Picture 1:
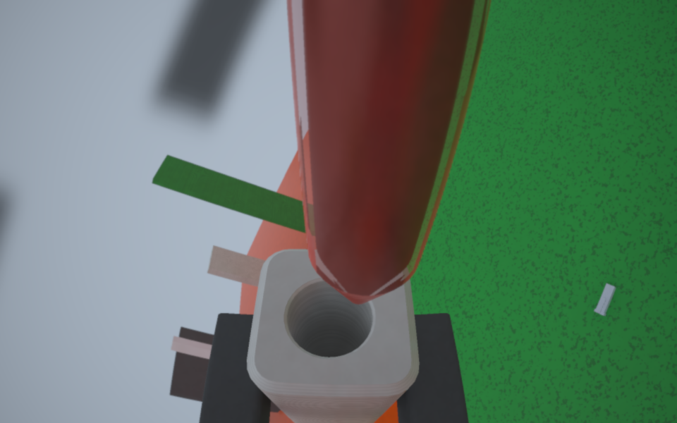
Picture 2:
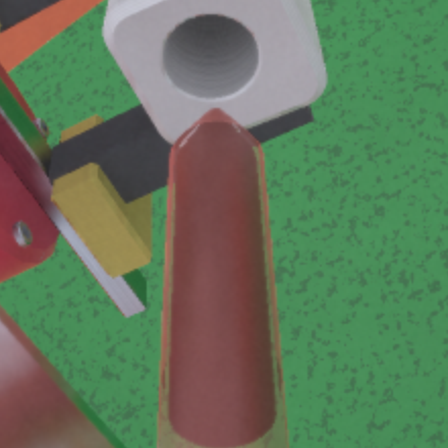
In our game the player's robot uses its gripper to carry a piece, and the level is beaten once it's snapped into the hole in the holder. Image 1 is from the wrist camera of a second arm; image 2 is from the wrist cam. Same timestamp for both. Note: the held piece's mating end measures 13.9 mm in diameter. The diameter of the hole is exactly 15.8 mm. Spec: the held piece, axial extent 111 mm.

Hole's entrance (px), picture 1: [329, 315]
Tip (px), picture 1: [358, 294]
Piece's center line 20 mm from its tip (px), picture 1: [369, 201]
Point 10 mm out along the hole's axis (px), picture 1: [329, 289]
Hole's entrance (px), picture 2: [210, 58]
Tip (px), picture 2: [215, 117]
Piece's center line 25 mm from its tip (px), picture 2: [217, 212]
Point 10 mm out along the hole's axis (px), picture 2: [211, 88]
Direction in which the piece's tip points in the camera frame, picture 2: [-0.02, -0.70, 0.71]
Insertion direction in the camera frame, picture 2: [-0.02, -0.70, 0.71]
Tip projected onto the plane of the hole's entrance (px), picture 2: [215, 83]
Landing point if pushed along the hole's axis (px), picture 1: [354, 322]
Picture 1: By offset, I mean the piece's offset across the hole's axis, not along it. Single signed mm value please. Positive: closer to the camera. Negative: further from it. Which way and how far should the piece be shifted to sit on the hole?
-1
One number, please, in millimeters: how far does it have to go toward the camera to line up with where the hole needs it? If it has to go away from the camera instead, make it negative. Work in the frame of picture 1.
-1 mm
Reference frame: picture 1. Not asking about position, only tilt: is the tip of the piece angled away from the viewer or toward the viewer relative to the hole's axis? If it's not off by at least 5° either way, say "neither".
neither
